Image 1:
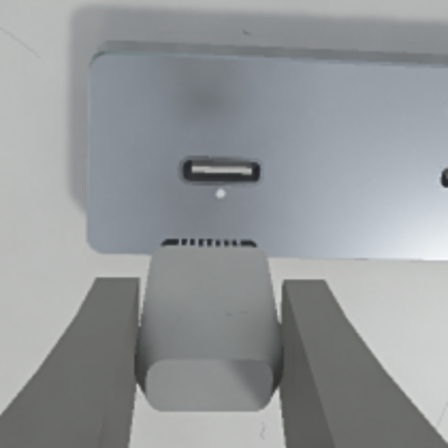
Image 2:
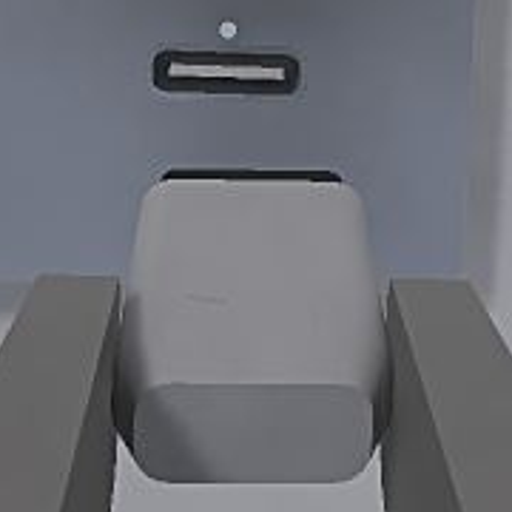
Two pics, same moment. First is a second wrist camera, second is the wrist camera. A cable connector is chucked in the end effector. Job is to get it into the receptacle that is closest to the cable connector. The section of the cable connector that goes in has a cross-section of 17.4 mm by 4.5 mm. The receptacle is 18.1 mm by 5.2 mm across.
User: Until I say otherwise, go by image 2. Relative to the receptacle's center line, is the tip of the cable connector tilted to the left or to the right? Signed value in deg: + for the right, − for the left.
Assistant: -1
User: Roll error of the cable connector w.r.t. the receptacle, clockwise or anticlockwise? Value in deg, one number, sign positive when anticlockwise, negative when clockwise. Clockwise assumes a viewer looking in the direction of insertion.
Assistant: +1
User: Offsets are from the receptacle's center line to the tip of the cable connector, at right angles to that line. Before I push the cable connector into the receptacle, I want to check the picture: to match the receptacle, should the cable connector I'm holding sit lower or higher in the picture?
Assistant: higher
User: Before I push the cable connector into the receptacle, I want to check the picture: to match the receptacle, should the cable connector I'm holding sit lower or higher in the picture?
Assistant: higher
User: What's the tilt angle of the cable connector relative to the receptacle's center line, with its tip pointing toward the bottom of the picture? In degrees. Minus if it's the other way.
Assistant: -4
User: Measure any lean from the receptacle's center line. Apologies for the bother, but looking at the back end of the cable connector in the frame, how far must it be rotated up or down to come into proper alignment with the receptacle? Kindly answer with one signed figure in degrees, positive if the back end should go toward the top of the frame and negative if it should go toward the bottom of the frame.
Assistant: +4°
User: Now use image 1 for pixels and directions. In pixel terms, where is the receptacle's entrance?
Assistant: [221, 171]
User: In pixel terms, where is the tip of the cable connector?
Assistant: [209, 250]
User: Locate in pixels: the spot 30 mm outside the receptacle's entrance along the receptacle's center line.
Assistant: [225, 225]
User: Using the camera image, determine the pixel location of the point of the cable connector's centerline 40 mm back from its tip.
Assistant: [209, 360]
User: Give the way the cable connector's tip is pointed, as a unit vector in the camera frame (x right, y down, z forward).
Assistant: [-0.08, -0.17, 0.98]
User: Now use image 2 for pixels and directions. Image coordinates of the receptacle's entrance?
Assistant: [226, 73]
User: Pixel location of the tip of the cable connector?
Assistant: [251, 191]
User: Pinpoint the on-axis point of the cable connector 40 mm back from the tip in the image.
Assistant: [253, 387]
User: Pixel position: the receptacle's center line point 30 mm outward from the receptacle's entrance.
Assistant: [220, 132]
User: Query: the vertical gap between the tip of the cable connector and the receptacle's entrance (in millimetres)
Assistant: 45.2 mm
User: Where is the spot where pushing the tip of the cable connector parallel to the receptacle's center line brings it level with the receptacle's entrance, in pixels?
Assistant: [254, 88]
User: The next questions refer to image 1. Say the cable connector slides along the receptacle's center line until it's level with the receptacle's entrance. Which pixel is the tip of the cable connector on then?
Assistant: [206, 163]
